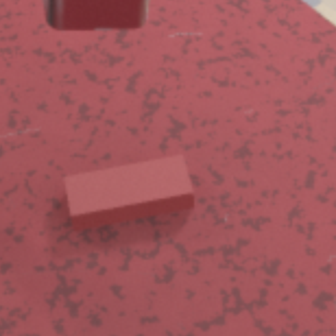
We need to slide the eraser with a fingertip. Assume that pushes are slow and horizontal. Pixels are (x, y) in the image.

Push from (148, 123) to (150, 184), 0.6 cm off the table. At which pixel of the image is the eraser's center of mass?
(128, 192)

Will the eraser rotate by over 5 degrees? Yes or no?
Yes
